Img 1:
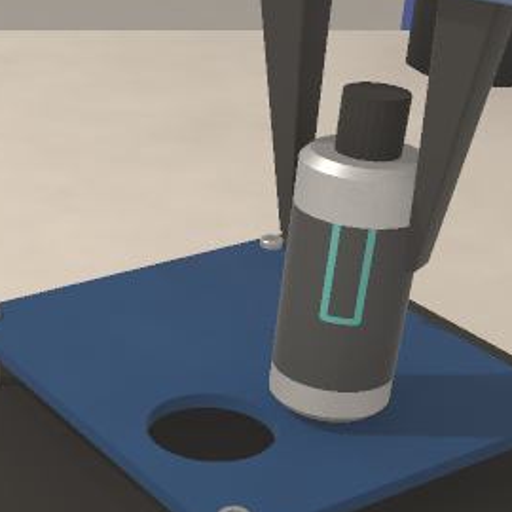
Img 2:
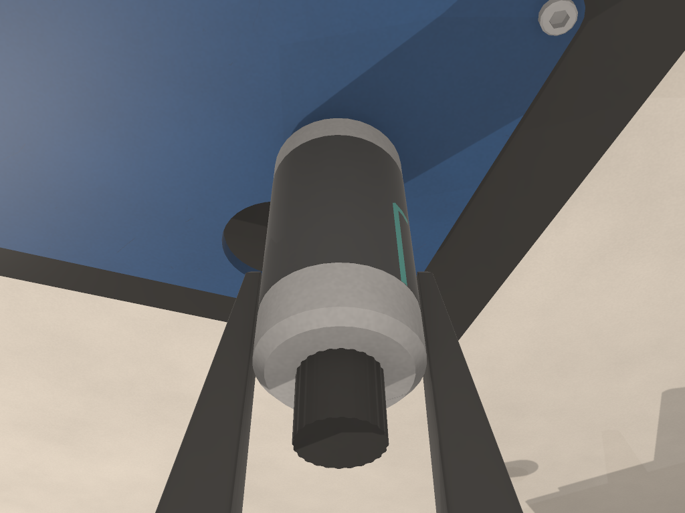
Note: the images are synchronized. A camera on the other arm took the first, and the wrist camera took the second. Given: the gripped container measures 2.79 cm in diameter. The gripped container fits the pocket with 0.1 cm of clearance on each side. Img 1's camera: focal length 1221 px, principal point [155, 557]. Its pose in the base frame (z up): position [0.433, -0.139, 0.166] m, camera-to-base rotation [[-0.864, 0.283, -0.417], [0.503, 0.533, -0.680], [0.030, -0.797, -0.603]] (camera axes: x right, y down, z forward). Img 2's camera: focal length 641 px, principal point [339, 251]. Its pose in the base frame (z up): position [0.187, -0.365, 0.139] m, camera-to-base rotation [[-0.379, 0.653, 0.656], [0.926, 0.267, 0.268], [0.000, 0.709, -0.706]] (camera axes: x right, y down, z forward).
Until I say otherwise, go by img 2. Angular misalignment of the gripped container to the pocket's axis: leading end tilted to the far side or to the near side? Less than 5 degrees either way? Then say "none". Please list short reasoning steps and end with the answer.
If it were straight, the gripped container would be seen about 38° from end-on
It's seen about 35° from end-on
Its back end leans 38 - 35 = 3° to the near side, so its leading end points to the far side
=> none
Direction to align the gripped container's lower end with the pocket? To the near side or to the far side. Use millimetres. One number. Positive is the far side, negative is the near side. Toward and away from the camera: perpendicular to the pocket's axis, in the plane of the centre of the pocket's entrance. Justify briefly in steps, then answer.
Img 2: leading end at [338, 168], pocket at [281, 245]
Img 1: leading end at [327, 397], pocket at [211, 426]
Let g be the gap along the axis, d the offset away from img 2's camera, and s the offset to the right in img 2
s ≈ 12.5 mm
In img 2 it looks -18.5 mm out along the axis: 0.71 g + 0.71 d - 0.04 s = -18.5
In img 1 it looks 8.4 mm out along the axis: 0.86 g - 0.41 d - 0.31 s = 8.4
Solving: g = 1.5 mm, d = -26.8 mm
=> +26.8
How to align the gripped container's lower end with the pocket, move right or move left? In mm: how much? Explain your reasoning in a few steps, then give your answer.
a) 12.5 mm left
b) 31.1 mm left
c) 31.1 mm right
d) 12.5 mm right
Leading end at [338, 168], pocket at [281, 245]
Gap along the axis ≈ 1.6 mm
Pushed straight in, it lands at [338, 163]
Its miss has a component of 52.4 px right
Scale that way ≈ 4.18 px/mm
Offset = 52.4 / 4.18 = 12.5 mm
=> a
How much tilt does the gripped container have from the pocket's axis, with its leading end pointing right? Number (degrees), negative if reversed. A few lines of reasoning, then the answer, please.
Leading end at [338, 168]
50 mm back along its center line: [339, 342]
If it were straight, that would be at [337, 351]
The difference has a component of 0.9 px right
At about 5.98 px/mm, that's 0.9 / 5.98 = 0.2 mm
Its back end leans asin(0.2 / 50) = 0° that way
=> 0
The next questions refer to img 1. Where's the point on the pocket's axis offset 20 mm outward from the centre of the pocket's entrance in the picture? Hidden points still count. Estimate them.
[217, 346]
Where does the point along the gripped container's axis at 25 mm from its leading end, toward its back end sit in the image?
[344, 296]
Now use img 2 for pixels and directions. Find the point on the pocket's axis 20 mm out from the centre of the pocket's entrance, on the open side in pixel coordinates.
[275, 306]
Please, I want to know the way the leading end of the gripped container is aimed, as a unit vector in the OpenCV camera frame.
[-0.01, -0.67, 0.74]
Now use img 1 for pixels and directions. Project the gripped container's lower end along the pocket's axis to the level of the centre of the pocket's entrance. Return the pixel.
[326, 403]
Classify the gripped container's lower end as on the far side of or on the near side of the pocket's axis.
Far side
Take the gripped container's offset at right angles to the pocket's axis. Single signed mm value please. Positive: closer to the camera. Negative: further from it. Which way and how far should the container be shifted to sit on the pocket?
15.1
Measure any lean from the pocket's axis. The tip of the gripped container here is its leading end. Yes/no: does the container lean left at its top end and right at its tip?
no
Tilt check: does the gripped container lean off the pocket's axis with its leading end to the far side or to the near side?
Near side
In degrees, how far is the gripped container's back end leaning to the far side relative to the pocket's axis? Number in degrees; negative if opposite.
+2
